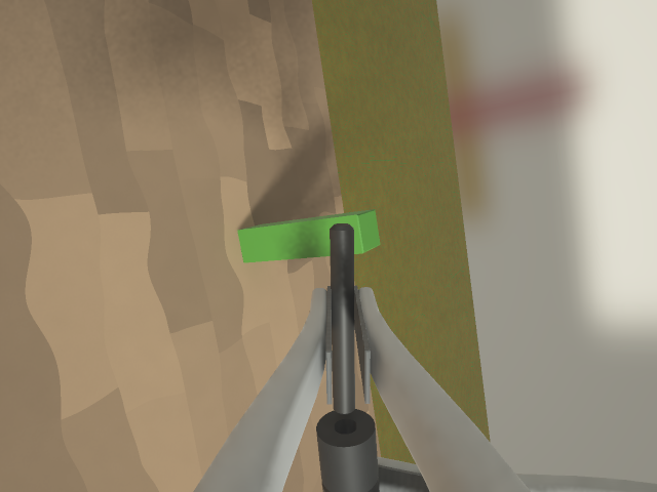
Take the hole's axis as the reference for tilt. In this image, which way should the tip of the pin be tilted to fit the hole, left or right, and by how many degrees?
Right, 4 degrees

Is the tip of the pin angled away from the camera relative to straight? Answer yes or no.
no

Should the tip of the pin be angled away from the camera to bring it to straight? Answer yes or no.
yes

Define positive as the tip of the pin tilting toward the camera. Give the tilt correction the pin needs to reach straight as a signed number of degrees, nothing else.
-2

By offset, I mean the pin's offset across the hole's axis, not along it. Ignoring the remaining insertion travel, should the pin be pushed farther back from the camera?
No.
